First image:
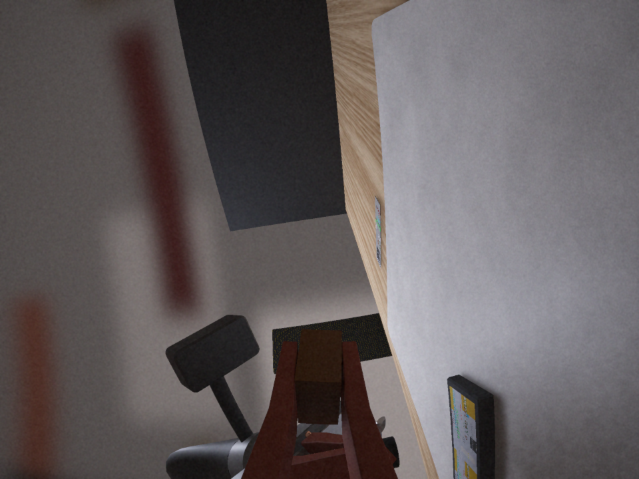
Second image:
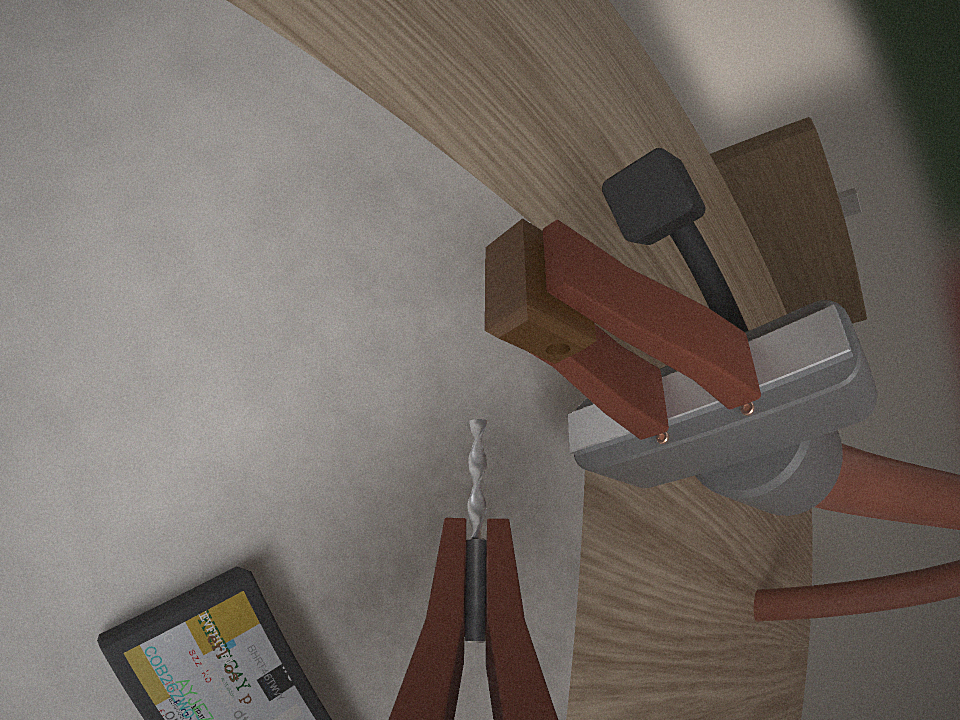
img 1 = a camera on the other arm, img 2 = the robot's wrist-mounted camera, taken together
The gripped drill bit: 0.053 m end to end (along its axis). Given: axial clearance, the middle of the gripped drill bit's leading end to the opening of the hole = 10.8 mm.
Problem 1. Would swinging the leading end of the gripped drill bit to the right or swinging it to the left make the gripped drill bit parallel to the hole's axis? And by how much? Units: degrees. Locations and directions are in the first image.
0.0 degrees
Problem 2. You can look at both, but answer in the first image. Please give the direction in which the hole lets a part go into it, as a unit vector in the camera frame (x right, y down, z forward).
[0.00, -0.88, -0.47]
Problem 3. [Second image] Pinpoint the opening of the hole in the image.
(557,349)
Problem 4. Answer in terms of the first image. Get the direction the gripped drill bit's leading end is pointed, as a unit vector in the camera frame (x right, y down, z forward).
[0.00, -0.88, -0.47]
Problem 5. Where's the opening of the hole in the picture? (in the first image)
(317,411)
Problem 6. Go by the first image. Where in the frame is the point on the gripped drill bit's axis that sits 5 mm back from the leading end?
(379,426)
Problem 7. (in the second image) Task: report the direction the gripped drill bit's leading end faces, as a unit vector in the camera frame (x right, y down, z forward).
[0.01, -0.87, 0.49]
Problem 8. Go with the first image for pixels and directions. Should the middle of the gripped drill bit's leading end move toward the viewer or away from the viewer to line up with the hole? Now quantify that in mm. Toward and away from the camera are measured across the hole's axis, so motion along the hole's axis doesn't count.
Toward, 6.2 mm
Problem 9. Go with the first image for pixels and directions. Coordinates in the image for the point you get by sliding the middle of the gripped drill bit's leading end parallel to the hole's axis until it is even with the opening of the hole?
(384,405)
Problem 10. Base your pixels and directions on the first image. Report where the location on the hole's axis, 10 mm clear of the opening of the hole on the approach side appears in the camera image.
(317,425)
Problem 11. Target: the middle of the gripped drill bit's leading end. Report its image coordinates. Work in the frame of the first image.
(381,419)
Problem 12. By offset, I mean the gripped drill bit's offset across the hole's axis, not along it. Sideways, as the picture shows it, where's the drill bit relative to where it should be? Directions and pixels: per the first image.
Too far right
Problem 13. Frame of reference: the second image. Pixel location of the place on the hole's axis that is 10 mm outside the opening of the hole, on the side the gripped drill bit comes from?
(560,388)
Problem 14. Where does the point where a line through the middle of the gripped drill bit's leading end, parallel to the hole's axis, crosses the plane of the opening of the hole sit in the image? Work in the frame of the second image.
(478,381)
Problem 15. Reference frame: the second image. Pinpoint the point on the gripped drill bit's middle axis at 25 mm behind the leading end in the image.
(476,520)
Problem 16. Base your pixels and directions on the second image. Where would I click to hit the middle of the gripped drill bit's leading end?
(478,420)
